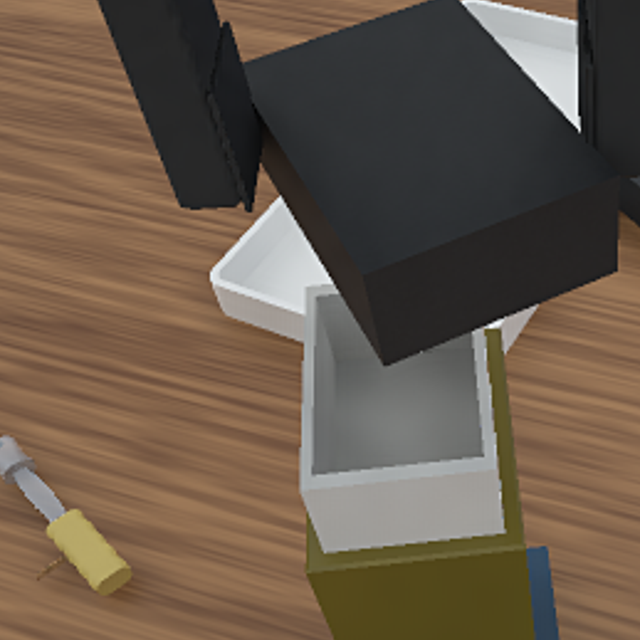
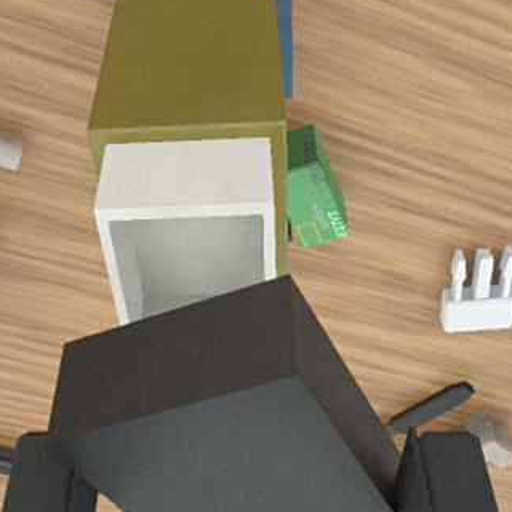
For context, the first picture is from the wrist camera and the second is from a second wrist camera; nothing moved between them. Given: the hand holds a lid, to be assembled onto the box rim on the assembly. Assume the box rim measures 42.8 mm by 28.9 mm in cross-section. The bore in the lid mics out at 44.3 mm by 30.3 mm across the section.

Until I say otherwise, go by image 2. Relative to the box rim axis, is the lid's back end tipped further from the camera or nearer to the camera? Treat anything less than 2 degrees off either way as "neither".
neither
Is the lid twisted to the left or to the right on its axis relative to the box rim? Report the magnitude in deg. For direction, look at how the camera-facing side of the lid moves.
Left, 22 degrees
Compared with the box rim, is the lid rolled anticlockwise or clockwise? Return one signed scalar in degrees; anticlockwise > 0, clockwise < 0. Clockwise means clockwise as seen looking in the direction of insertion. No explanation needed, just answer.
22
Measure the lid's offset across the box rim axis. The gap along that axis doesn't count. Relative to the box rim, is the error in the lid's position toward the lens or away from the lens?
Toward the lens
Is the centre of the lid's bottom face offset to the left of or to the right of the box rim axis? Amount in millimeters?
Right, 8.5 mm
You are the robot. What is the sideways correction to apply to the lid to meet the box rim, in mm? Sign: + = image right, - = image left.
-8.5 mm
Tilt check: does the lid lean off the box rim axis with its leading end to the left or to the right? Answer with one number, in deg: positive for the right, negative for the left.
0
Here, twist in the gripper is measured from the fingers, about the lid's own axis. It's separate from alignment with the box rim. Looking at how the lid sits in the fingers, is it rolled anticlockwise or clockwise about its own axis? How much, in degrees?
Anticlockwise, 25 degrees
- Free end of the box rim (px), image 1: (394, 371)
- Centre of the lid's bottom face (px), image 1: (428, 215)
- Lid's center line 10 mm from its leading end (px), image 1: (418, 153)
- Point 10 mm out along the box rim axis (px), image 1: (383, 325)
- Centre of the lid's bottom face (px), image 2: (245, 401)
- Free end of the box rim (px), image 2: (194, 293)
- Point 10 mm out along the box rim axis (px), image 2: (192, 339)
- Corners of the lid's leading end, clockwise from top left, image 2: (64, 341), (289, 271), (401, 452), (213, 496)
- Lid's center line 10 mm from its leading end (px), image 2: (247, 464)
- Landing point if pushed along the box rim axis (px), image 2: (243, 273)
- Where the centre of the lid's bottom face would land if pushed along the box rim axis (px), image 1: (448, 343)
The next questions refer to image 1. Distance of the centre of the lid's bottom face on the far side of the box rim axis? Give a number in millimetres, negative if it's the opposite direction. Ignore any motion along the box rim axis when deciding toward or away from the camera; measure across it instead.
3.9
